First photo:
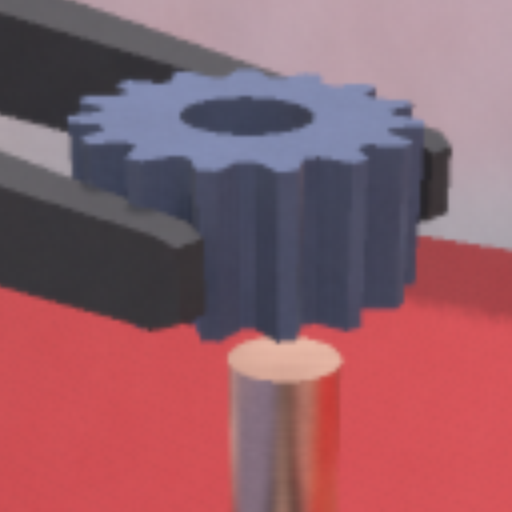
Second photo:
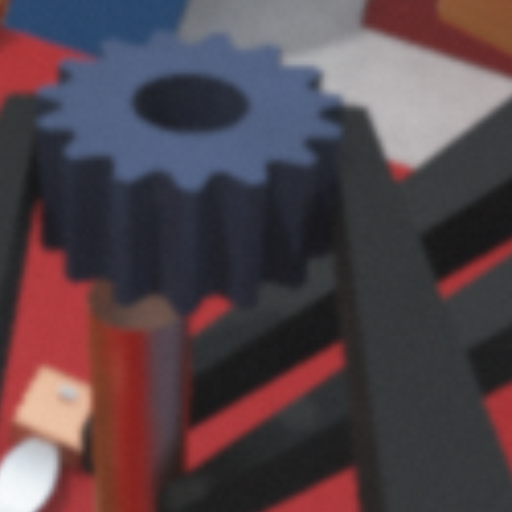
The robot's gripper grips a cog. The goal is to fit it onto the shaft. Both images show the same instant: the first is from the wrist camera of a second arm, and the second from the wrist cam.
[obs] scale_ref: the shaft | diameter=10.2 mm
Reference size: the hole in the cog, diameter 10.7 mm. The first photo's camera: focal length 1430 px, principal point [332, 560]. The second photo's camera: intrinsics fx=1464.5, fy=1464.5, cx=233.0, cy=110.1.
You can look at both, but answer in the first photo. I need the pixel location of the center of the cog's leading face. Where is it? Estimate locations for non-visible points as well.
[248, 274]
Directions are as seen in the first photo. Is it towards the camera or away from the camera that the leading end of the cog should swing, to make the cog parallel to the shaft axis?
towards
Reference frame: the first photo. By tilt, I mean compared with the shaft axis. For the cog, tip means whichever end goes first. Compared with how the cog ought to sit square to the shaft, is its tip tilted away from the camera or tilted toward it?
Away from the camera
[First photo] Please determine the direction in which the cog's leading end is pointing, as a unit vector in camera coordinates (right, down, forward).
[-0.02, 0.84, 0.55]
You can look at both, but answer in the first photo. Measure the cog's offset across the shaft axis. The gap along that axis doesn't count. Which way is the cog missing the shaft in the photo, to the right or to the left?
It's missing it to the left.
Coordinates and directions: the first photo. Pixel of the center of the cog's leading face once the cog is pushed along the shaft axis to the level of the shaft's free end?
[249, 373]
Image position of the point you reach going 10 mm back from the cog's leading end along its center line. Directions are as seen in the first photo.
[247, 157]
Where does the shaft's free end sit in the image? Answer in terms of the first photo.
[284, 358]
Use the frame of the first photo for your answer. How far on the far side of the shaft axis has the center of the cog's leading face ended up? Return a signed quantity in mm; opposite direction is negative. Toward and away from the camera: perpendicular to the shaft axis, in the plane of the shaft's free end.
-3.4
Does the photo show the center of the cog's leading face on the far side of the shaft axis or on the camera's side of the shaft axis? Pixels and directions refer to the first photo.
camera's side
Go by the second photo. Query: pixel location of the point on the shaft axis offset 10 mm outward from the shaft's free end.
[137, 214]
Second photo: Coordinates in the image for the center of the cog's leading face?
[186, 222]
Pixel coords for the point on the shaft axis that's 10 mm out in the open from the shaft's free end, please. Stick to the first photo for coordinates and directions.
[285, 251]
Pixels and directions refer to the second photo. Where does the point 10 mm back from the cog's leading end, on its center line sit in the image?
[189, 134]
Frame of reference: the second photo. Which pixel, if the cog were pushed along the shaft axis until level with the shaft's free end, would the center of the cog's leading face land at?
[185, 297]
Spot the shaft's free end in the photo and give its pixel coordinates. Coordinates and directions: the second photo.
[138, 296]
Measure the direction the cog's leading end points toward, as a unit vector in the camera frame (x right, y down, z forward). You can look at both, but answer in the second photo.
[-0.05, 0.86, 0.51]
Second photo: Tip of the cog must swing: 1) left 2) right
2
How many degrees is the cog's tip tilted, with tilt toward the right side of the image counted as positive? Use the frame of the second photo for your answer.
-1.5°
